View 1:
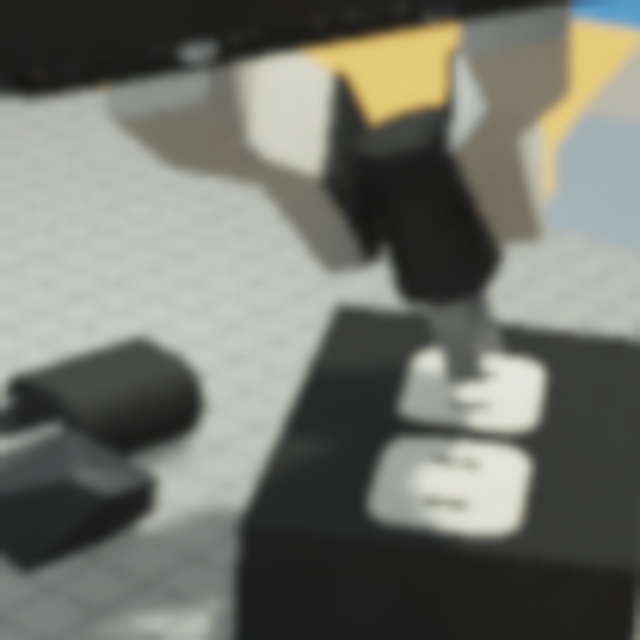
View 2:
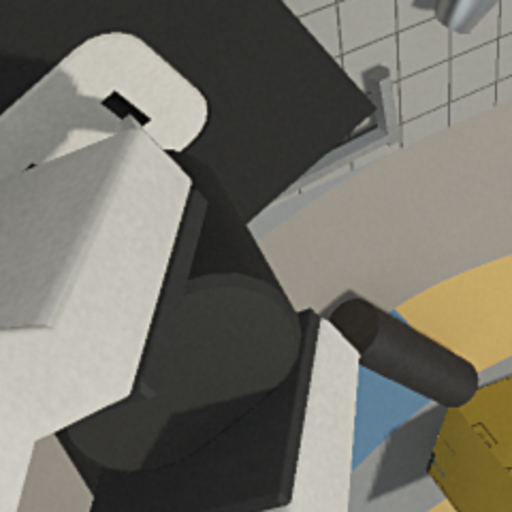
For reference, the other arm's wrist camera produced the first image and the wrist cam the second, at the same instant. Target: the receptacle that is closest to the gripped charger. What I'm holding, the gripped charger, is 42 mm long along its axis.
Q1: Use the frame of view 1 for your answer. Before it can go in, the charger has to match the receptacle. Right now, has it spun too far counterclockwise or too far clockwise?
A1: clockwise
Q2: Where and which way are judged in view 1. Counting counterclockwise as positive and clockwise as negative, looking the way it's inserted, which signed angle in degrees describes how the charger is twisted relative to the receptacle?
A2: -4.0°
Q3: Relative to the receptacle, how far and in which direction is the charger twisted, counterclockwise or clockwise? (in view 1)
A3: It's twisted 4.0° clockwise.
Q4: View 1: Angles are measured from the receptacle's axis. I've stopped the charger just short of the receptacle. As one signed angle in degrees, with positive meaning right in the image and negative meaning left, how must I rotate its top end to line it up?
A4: 18.5°
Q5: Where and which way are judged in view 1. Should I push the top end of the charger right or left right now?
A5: Right
